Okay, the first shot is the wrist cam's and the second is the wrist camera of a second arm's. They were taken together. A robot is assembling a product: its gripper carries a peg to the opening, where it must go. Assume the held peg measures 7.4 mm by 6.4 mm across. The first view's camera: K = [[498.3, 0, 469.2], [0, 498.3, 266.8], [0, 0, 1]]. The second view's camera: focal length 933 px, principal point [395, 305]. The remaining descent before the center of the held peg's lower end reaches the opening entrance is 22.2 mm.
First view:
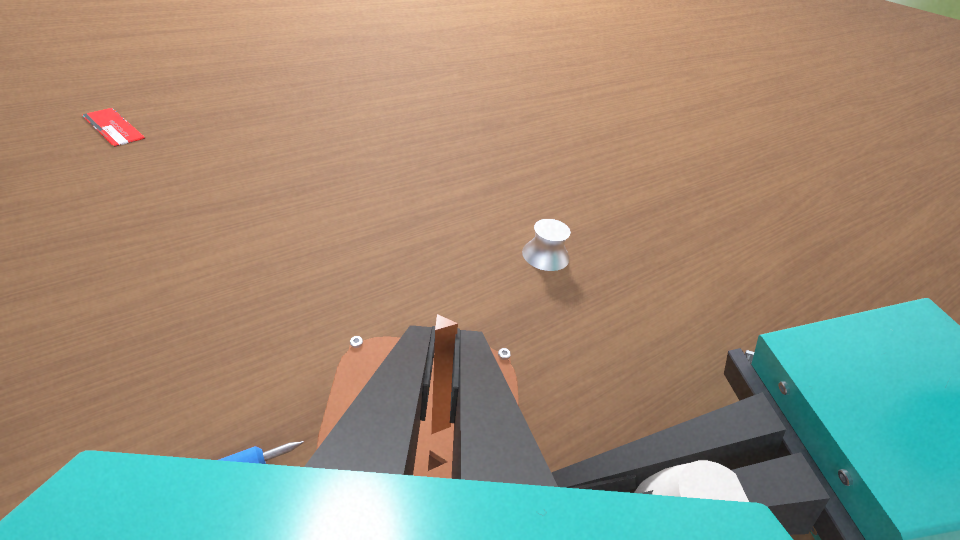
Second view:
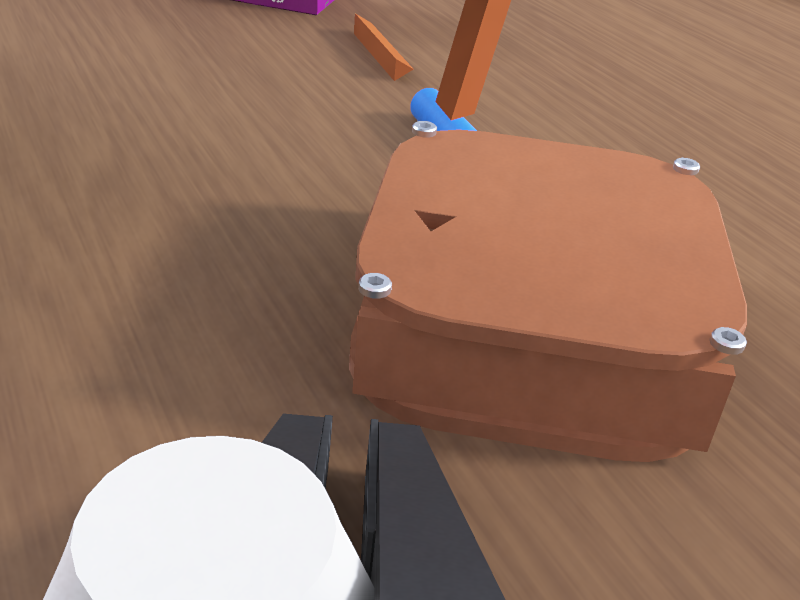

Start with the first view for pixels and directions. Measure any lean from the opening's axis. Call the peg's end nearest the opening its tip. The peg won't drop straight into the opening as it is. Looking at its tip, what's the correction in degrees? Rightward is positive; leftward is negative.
-1.9°
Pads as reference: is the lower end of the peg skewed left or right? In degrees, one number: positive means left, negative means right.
-1.8
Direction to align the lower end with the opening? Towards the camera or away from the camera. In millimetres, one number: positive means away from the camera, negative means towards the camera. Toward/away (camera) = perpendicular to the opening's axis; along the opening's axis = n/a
-1.1
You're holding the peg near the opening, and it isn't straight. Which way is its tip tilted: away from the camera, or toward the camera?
toward
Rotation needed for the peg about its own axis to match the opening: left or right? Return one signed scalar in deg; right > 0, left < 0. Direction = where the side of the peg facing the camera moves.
0.5
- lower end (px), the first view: [438, 426]
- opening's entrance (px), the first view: [435, 460]
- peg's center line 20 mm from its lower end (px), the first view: [440, 383]
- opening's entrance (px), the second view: [433, 219]
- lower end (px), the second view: [453, 112]
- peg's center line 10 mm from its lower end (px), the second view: [469, 59]
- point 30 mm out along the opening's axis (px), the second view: [452, 68]
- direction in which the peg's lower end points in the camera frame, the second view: [-0.25, 0.80, 0.55]
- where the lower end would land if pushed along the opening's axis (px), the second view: [439, 219]
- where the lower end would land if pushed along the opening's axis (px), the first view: [435, 458]
